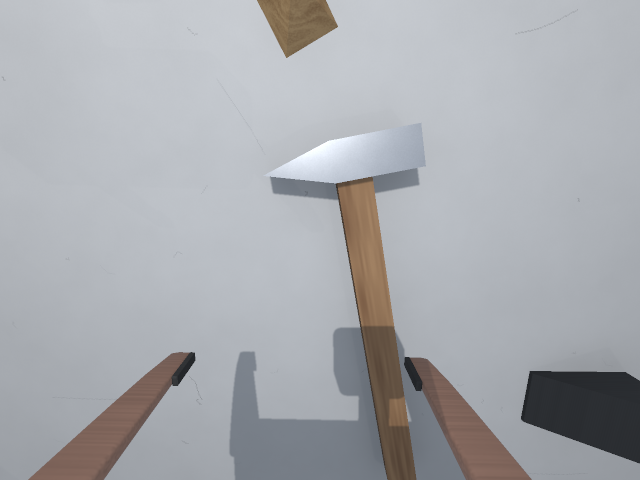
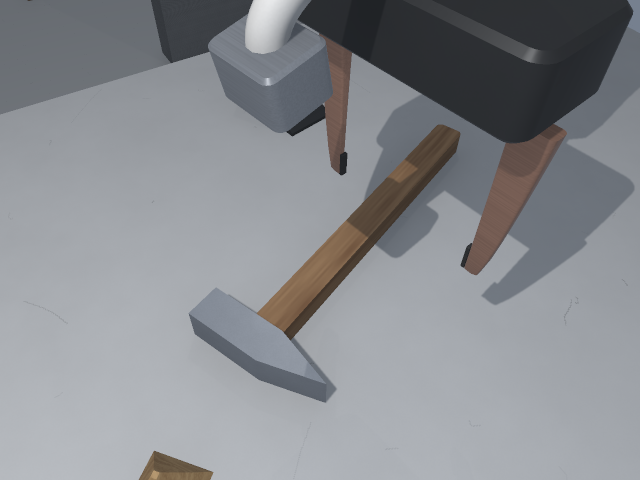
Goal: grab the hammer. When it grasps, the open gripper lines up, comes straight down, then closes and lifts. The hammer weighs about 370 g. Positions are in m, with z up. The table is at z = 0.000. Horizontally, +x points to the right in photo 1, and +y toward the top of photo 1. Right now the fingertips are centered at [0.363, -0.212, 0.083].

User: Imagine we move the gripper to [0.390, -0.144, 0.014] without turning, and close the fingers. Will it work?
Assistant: Yes

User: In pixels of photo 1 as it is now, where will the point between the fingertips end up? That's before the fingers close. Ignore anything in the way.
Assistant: [350, 189]

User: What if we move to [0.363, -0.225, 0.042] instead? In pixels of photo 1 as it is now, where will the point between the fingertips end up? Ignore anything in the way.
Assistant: [305, 334]

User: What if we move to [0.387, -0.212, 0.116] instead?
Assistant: [373, 425]

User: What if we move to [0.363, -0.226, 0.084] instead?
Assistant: [300, 389]

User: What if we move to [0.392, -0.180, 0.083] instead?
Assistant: [371, 285]

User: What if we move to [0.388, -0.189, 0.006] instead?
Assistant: [343, 257]

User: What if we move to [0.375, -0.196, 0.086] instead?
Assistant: [328, 328]

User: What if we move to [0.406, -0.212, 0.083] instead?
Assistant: [402, 358]
